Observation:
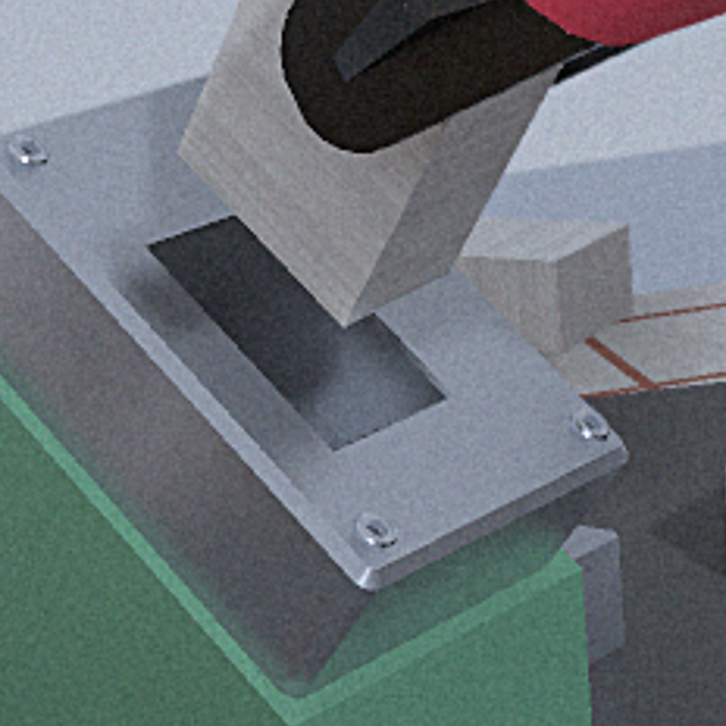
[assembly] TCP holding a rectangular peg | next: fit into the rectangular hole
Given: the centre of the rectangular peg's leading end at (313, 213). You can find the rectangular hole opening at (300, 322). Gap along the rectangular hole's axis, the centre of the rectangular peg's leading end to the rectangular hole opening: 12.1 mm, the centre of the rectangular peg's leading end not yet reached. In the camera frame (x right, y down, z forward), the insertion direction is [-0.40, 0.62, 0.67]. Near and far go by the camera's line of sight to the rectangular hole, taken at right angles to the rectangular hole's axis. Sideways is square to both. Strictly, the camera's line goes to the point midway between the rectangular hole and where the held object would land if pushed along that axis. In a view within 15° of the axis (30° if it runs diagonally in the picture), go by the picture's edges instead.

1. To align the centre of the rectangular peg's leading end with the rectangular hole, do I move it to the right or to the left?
Right

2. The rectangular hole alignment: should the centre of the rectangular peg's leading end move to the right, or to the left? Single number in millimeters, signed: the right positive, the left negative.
+5.4

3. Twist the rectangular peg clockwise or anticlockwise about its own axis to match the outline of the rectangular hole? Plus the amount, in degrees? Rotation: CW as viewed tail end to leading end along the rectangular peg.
0°

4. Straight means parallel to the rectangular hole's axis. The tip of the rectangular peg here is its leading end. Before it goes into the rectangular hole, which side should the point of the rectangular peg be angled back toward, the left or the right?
It should be angled back toward the left.

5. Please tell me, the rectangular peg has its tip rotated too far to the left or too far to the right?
Too far to the right.

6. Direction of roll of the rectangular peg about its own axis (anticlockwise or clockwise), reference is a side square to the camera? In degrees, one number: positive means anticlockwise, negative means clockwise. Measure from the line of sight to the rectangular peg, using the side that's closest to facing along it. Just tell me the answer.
-29

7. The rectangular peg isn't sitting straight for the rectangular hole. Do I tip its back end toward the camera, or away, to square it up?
Away

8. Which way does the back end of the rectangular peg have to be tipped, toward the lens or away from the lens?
Away from the lens

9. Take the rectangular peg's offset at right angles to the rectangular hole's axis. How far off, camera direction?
3.4 mm too far from the camera.

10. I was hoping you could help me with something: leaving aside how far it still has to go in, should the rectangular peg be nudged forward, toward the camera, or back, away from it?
forward

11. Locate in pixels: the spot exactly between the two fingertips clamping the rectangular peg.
(370, 77)

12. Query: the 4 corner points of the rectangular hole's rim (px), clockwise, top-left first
(150, 248), (270, 205), (448, 394), (333, 446)

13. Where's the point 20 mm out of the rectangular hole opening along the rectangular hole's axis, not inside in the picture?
(372, 203)

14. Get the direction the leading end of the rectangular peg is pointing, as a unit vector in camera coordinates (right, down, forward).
[-0.30, 0.58, 0.76]

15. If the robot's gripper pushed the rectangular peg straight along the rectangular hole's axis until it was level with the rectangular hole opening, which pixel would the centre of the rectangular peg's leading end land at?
(271, 284)

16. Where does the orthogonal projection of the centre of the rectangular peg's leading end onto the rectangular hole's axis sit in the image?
(343, 251)

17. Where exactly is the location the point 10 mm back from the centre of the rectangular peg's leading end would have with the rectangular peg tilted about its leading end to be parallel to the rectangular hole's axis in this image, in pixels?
(349, 151)
